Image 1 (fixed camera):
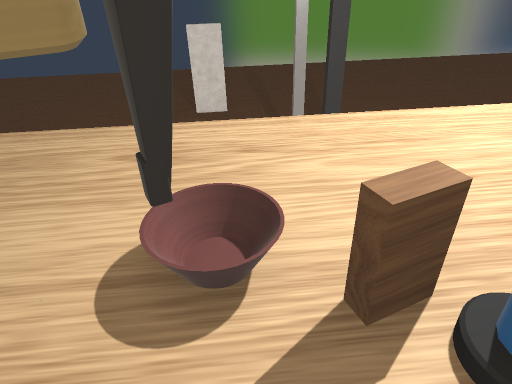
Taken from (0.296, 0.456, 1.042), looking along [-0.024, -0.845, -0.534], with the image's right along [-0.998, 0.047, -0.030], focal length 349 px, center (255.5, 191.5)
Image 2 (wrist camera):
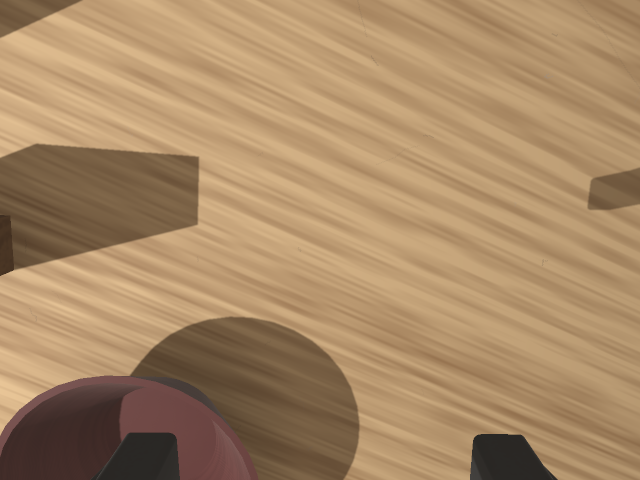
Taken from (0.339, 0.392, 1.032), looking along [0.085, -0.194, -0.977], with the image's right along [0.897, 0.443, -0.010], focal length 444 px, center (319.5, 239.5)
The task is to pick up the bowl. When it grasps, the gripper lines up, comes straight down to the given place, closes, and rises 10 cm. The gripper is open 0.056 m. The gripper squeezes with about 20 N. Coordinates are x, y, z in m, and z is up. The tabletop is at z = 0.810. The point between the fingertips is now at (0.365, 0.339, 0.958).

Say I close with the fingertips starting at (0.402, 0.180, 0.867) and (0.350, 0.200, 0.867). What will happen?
The fingers miss it, and close on air.
